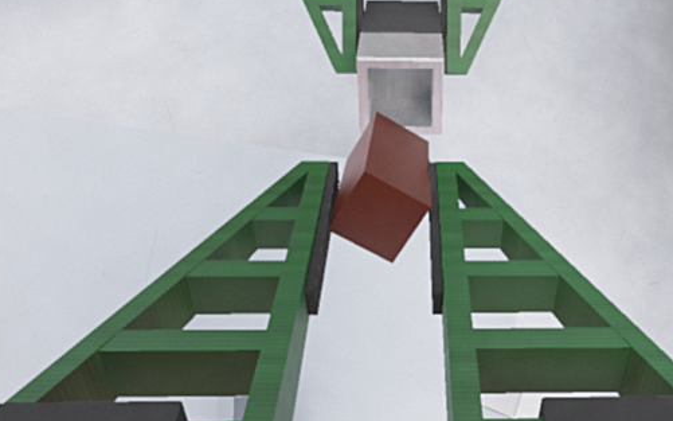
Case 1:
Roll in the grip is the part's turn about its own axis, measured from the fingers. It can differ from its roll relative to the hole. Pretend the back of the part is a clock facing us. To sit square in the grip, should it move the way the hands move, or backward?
It should move backward, 30.8°.
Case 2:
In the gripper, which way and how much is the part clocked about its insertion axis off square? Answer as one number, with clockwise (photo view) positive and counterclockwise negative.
30.8°
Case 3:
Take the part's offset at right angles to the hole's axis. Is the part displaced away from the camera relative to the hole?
Yes
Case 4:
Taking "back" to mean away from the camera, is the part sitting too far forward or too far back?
too far back
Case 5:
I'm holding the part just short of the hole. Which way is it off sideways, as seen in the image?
Left.
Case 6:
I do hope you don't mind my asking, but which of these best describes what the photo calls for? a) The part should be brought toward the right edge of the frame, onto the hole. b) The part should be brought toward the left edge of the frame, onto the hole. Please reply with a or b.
a
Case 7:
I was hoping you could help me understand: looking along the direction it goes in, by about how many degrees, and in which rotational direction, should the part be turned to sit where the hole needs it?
30.7° counterclockwise
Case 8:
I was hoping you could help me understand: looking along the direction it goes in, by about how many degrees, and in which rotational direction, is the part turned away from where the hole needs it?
30.7° clockwise
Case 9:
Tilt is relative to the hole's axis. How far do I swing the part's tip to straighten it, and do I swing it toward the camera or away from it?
10.1°, toward the camera
